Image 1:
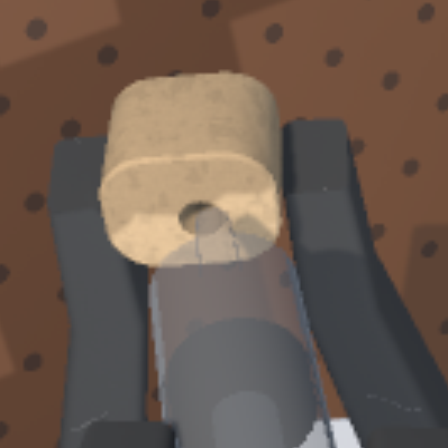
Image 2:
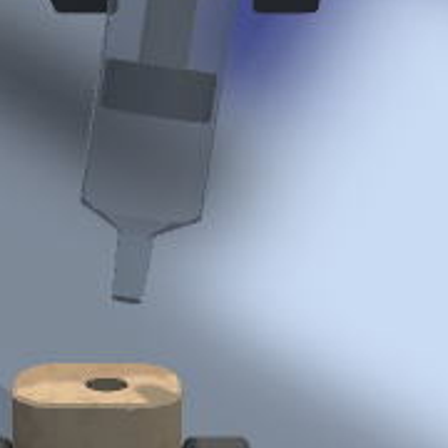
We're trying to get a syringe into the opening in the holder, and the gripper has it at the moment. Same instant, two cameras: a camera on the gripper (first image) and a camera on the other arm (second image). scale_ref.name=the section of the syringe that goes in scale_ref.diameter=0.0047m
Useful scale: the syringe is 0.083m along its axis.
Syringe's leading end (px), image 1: [212, 221]
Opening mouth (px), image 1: [201, 218]
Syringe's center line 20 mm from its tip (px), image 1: [233, 344]
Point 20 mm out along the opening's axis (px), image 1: [192, 341]
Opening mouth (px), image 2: [106, 384]
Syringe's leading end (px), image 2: [126, 299]
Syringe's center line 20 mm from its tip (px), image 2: [150, 145]
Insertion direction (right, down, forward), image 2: [0.01, 0.99, 0.13]
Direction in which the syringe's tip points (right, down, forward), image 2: [-0.14, 0.99, 0.09]
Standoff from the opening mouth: 8.8 mm
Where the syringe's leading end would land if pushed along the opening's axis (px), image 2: [126, 367]
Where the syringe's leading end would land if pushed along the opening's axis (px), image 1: [215, 170]
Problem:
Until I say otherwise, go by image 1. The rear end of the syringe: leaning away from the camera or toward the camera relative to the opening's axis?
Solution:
Toward
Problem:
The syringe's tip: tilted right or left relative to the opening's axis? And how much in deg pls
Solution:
Left, 8 degrees
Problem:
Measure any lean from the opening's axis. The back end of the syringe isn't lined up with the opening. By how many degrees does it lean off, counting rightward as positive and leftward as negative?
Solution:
+8°
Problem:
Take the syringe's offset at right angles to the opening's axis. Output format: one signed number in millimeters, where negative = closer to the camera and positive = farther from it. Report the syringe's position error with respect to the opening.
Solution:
-7.5
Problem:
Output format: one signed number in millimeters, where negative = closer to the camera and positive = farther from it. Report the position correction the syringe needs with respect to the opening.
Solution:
7.5
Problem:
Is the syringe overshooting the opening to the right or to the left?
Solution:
right
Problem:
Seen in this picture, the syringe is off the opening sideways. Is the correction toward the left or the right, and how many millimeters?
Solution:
Toward the left, 1.3 mm
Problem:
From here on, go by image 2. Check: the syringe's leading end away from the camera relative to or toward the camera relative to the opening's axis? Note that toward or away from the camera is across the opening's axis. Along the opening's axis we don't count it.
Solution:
Away
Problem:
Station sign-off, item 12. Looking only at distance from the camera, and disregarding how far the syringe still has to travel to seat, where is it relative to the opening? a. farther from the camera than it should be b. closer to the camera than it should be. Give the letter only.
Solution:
a
